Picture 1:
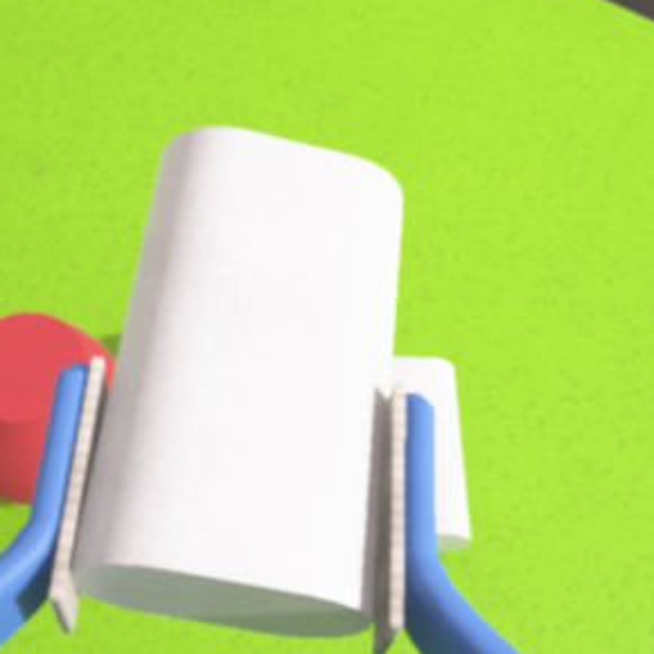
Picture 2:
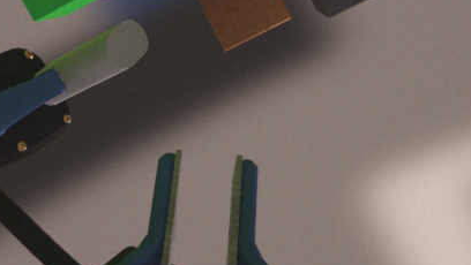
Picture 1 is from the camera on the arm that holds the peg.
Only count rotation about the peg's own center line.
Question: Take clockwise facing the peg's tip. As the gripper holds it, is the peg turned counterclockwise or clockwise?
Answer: Counterclockwise
